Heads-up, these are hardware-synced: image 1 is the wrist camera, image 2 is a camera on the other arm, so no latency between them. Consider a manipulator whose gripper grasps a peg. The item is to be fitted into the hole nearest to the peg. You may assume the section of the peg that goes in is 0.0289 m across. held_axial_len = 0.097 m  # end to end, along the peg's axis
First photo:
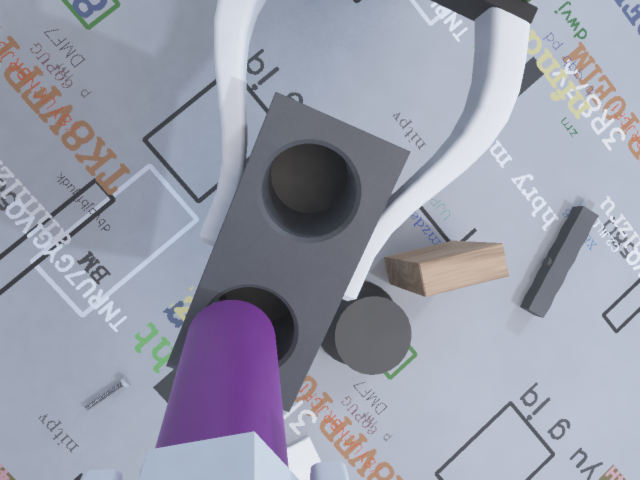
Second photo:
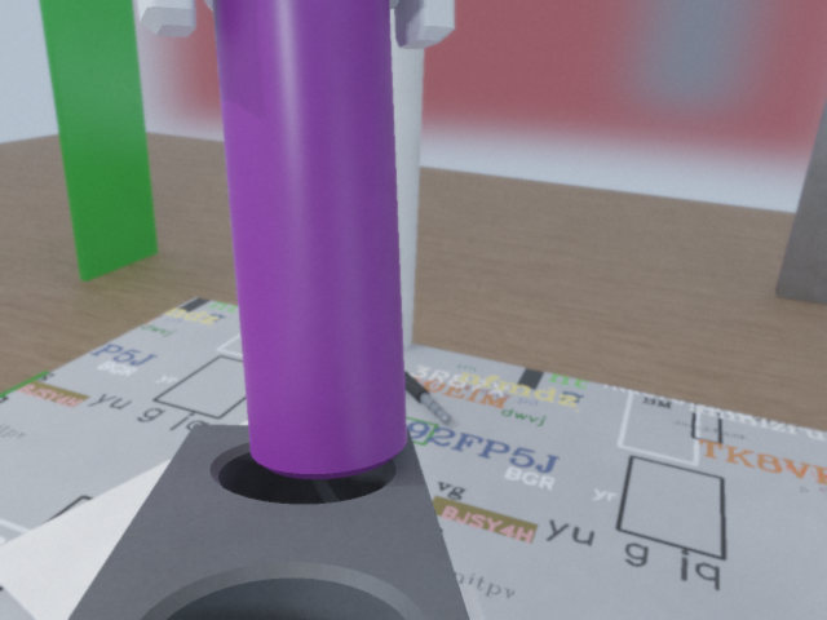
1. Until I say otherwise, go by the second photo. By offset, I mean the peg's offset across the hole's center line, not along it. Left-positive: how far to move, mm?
4.5 mm
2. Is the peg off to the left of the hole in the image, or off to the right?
It's off to the right.
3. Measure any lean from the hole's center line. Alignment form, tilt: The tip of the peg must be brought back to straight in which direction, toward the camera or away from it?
The tip must be brought back 2° toward the camera.
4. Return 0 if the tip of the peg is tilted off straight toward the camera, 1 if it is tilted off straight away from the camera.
1
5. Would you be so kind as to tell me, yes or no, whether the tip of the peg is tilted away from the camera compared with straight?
Yes
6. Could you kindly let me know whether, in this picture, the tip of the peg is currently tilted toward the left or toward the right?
The tip is tilted toward the right.
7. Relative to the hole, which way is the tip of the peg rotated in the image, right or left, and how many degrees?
Right, 6 degrees
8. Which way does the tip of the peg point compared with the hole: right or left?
Right
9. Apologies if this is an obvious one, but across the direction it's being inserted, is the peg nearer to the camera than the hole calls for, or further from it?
further
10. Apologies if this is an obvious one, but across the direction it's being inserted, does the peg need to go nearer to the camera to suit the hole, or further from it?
nearer
